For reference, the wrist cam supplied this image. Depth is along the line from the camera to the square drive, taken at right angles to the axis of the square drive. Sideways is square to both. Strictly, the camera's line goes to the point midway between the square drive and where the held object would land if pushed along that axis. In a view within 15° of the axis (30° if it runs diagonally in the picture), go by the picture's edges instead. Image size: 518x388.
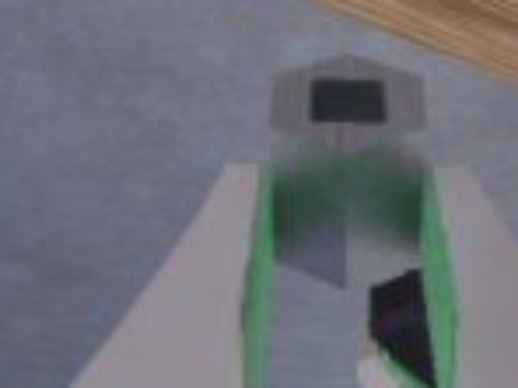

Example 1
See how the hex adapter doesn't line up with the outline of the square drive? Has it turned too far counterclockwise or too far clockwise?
counterclockwise

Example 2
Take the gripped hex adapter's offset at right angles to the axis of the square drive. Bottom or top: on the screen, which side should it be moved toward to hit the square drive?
bottom

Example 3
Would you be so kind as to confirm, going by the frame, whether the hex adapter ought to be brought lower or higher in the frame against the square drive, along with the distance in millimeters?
Lower, 2 mm

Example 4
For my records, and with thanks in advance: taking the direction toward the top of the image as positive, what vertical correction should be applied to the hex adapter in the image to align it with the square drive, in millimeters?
-2 mm

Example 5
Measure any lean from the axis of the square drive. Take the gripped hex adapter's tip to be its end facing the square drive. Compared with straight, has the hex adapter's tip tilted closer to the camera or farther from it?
Farther from the camera.

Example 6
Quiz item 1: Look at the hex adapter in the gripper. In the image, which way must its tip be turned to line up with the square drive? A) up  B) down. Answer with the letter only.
A

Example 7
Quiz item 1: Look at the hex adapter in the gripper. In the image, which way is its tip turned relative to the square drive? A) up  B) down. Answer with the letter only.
B
